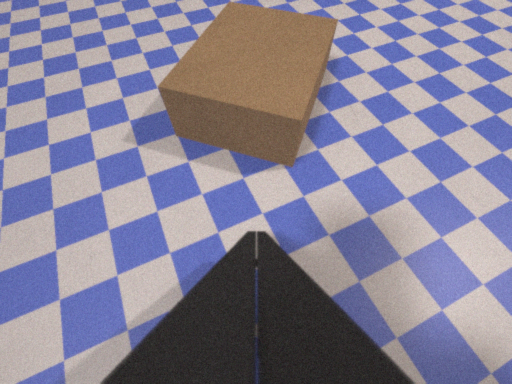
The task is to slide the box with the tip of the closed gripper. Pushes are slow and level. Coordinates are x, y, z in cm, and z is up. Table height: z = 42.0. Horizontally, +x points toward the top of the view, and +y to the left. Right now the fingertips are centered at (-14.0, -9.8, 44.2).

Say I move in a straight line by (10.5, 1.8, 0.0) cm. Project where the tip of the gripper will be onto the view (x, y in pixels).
(228, 89)

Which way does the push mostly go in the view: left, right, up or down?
up

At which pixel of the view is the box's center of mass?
(258, 77)

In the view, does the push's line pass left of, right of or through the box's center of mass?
Left of it

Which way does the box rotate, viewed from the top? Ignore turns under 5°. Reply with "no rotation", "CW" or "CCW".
CW
